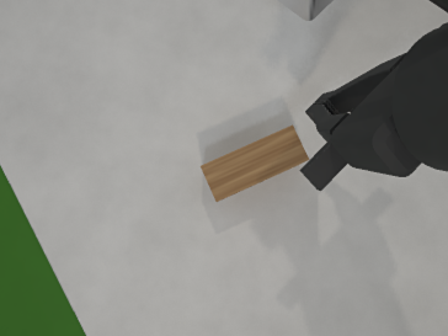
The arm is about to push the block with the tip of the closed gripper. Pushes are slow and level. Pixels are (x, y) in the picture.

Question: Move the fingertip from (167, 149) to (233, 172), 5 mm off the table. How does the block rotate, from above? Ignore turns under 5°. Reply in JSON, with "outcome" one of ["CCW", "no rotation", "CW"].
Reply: {"outcome": "CCW"}

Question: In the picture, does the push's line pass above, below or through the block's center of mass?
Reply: Below it

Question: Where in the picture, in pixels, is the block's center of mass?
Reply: (252, 165)

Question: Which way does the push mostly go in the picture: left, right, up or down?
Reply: right
